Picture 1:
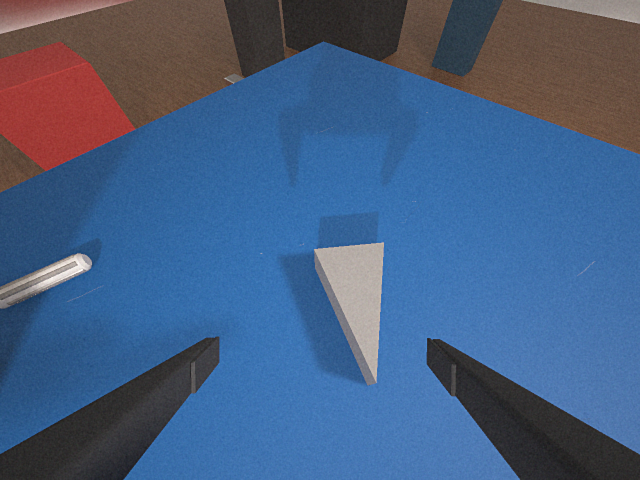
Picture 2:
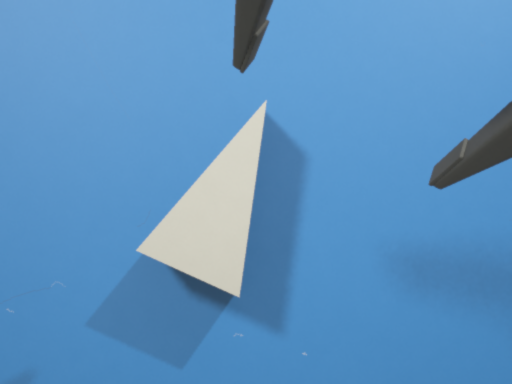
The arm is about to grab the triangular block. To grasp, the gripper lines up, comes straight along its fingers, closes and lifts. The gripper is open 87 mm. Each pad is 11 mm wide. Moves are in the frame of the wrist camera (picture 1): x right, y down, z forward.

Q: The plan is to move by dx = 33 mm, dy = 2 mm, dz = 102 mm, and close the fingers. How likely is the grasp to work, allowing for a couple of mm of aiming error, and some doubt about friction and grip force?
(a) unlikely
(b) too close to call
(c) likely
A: b

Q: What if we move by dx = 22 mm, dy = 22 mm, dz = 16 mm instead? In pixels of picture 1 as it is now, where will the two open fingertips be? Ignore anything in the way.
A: (279, 379) and (457, 381)

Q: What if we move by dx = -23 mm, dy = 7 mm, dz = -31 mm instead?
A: (99, 419) and (393, 423)
